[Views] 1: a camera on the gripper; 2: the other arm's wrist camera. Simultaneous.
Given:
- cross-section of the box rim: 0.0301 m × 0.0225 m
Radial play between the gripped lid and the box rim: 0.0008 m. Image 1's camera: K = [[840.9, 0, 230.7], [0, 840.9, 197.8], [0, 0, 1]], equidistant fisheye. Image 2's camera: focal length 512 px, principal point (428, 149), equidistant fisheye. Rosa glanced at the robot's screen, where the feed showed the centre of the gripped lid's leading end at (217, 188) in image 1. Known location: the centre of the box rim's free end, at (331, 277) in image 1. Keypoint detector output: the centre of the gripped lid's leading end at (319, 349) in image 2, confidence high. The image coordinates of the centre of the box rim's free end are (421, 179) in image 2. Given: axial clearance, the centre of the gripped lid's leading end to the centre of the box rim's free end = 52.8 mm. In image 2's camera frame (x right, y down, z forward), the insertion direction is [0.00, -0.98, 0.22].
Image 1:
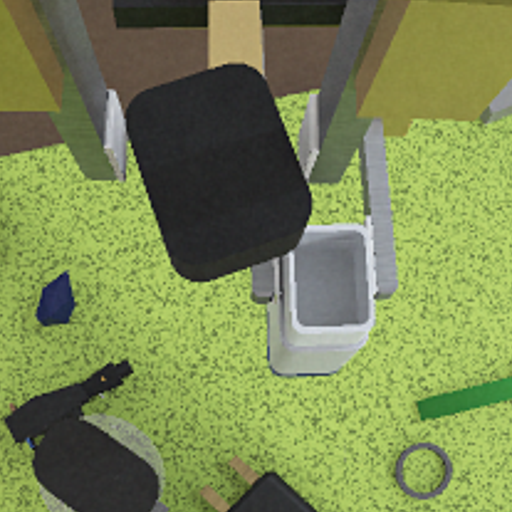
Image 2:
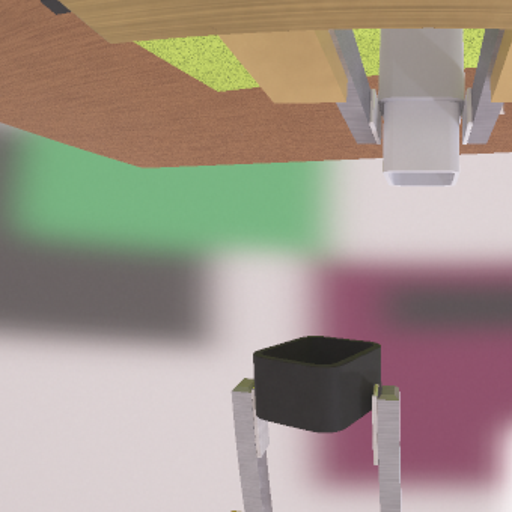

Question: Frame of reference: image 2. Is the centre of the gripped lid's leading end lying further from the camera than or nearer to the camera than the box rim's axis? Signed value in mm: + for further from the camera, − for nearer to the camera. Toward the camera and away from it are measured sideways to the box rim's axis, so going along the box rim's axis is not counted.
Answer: -3.8
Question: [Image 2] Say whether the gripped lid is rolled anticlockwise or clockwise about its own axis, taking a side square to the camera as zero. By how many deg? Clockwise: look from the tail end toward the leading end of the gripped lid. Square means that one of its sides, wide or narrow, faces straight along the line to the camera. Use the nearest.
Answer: anticlockwise, 30 deg
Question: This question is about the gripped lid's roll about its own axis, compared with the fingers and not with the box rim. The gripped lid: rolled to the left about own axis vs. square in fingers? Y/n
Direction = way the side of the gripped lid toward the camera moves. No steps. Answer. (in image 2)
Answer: yes
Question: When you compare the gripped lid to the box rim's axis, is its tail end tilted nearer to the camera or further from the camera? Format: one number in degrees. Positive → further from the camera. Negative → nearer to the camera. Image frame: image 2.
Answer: 3
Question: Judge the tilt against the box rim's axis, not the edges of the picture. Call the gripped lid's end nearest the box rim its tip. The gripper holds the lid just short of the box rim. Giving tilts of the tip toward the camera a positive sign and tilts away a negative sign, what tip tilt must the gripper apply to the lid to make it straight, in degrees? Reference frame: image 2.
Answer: -3°
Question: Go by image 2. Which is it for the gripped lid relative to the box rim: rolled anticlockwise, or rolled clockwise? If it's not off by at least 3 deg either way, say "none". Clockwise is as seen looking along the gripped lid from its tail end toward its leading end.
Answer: anticlockwise
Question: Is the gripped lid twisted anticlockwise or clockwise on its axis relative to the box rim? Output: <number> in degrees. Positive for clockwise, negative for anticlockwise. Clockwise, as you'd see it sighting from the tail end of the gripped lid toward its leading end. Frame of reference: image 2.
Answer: -18
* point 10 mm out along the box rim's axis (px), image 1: (336, 268)
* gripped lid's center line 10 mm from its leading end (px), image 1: (217, 174)
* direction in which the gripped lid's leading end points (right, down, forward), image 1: [-0.01, 0.27, 0.96]
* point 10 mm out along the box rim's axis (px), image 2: (421, 211)
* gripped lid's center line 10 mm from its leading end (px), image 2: (320, 380)
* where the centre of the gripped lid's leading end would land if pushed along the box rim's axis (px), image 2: (322, 175)
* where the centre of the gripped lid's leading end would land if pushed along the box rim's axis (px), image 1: (218, 254)
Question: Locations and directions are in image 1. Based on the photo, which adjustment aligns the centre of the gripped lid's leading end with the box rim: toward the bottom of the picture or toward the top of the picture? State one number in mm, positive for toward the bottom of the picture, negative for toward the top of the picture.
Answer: 6.4
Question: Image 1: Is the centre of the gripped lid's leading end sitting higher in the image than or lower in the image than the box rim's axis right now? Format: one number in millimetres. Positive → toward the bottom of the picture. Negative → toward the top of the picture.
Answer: -6.4
